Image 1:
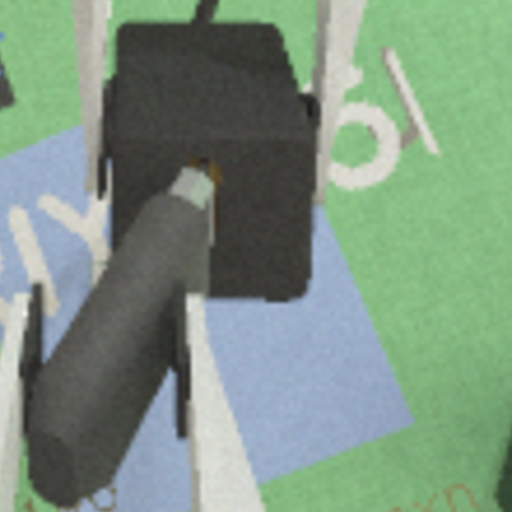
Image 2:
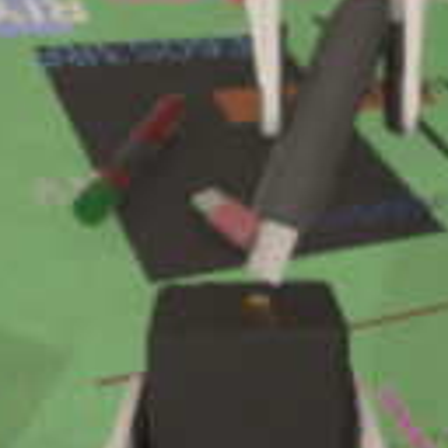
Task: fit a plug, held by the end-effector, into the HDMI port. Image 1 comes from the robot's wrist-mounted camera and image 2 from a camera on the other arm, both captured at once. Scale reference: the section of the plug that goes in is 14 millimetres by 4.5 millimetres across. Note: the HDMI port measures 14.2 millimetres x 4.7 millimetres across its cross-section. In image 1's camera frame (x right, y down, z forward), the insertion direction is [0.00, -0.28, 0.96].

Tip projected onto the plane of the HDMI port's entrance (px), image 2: (260, 313)
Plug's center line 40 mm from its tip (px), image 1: (86, 409)
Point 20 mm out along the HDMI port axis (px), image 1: (210, 269)
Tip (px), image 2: (260, 276)
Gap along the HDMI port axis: 6.1 mm

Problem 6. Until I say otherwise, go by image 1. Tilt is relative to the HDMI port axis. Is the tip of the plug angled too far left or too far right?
Too far right

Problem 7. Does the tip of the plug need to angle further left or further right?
Further left

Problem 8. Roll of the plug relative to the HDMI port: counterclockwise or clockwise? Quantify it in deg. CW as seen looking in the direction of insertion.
0°

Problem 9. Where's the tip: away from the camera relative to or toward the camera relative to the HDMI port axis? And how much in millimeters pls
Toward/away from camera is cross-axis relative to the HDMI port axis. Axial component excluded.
Toward, 1.8 mm

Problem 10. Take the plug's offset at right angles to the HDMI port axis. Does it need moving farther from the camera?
Yes.
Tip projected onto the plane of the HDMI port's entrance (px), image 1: (198, 189)
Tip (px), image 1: (200, 209)
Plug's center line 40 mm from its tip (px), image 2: (348, 46)
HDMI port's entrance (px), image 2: (254, 309)

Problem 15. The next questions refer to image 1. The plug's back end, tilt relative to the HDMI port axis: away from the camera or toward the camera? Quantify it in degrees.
Away, 9°

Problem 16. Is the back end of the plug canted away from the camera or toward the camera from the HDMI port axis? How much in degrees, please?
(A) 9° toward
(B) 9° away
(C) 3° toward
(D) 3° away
B
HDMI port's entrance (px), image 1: (203, 200)

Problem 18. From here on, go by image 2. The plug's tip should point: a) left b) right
b
